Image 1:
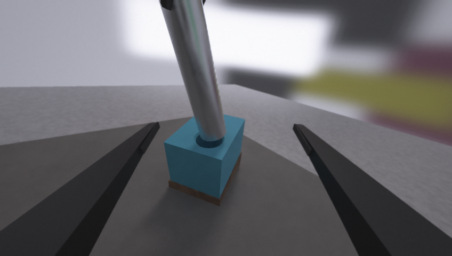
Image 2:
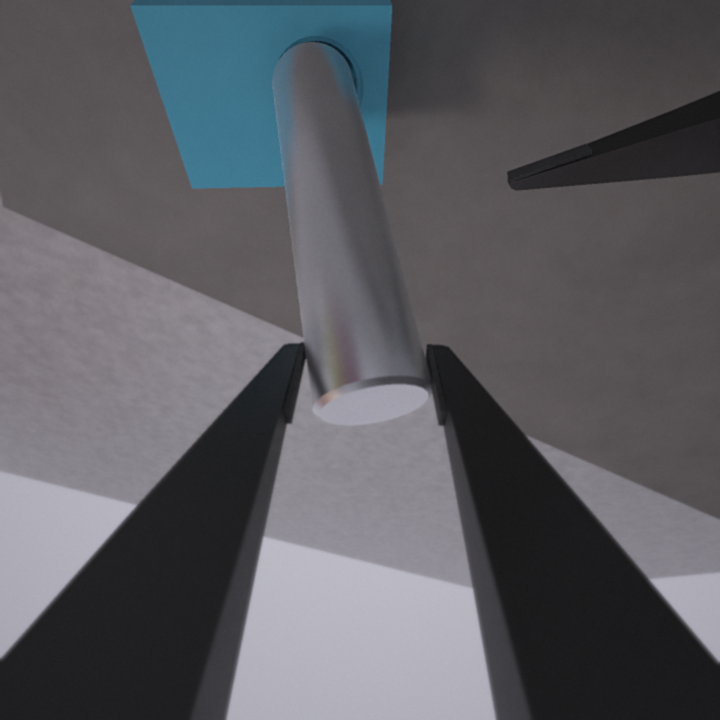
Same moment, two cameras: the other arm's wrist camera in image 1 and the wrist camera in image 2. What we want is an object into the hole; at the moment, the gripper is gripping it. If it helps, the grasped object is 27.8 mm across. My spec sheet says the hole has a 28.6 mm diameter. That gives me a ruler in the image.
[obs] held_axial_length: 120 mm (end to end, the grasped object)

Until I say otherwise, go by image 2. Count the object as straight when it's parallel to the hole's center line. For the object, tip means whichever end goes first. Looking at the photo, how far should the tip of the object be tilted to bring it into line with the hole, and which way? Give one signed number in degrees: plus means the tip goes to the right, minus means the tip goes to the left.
7°

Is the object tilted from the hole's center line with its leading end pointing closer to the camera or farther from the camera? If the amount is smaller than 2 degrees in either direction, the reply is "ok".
Closer

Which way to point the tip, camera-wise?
Away from the camera.

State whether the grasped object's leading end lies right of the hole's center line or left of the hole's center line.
Left

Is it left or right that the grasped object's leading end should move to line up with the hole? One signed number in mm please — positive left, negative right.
-2.3

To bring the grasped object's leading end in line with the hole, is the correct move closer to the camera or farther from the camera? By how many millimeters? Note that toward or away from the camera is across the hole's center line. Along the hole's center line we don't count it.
3.9 mm farther
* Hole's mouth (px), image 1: [209, 138]
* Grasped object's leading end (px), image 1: [213, 133]
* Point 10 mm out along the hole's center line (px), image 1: [209, 130]
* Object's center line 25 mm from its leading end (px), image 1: [208, 113]
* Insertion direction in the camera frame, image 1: [-0.06, 0.84, 0.54]
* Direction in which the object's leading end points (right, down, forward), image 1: [0.15, 0.81, 0.57]
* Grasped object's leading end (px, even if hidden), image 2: [312, 83]
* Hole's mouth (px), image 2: [319, 89]
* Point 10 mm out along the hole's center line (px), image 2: [319, 101]
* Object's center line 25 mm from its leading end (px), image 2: [321, 131]
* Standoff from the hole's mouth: 5.9 mm
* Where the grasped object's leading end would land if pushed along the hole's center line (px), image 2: [312, 76]
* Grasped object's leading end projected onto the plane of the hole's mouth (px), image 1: [213, 138]

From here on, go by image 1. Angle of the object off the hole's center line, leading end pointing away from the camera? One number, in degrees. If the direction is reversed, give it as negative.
1
